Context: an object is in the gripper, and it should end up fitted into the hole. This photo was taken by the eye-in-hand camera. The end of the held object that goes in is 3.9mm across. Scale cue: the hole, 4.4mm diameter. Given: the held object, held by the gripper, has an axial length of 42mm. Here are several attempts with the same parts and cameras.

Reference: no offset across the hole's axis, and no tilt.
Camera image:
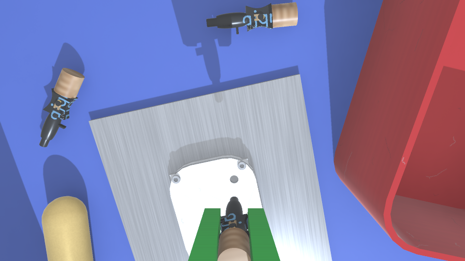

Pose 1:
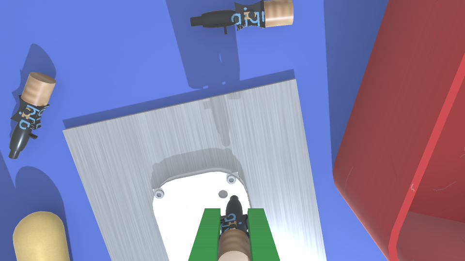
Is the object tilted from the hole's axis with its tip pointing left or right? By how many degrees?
0°
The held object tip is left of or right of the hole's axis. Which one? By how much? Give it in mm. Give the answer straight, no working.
Right, 5.1 mm
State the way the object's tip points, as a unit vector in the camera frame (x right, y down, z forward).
[0.00, -0.26, 0.97]

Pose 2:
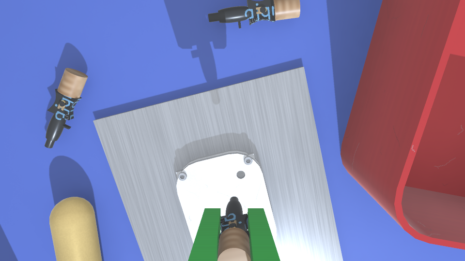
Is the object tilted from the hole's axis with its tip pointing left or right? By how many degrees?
0°
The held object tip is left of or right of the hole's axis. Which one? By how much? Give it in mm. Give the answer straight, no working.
Left, 3.5 mm
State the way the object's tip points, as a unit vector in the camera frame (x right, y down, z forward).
[0.00, -0.22, 0.98]

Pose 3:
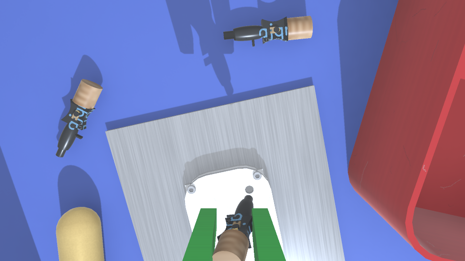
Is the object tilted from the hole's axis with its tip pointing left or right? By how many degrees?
Right, 13°
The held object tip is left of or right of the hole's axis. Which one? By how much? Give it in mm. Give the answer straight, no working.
Left, 0.9 mm
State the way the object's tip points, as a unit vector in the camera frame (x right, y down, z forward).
[0.21, -0.27, 0.94]

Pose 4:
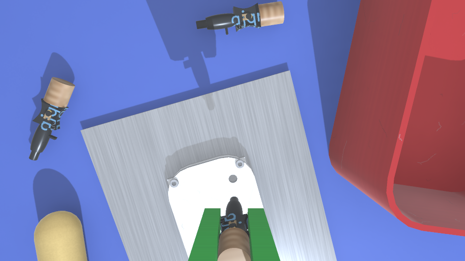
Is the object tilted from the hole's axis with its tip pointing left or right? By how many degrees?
Right, 5°
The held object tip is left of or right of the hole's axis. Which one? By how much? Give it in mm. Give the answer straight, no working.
Left, 1.4 mm
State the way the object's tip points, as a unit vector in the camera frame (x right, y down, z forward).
[0.00, -0.22, 0.98]

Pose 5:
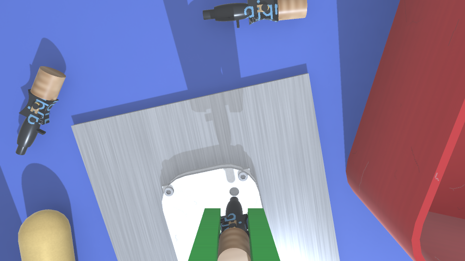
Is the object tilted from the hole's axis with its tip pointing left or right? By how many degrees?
0°
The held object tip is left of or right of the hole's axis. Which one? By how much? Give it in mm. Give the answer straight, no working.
0.0 mm
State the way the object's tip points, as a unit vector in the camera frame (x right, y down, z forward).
[0.00, -0.22, 0.98]

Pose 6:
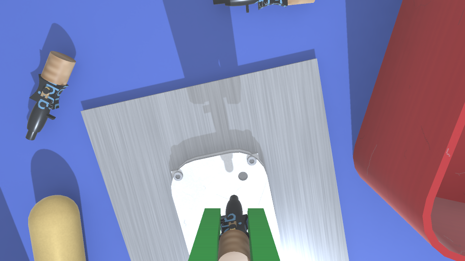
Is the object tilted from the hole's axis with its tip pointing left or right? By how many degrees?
0°
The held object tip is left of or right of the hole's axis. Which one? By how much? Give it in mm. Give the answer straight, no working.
Left, 4.4 mm
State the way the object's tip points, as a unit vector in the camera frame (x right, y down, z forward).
[0.00, -0.27, 0.96]

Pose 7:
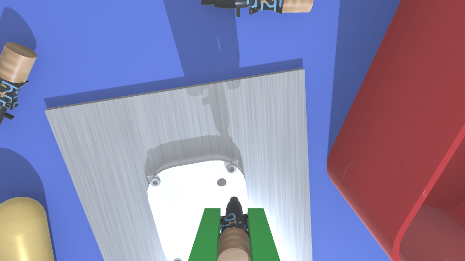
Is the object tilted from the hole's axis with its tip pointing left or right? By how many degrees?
Right, 5°
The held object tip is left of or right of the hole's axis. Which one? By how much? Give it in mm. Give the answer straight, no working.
Right, 4.2 mm
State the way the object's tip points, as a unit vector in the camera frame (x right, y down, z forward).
[0.00, -0.22, 0.98]
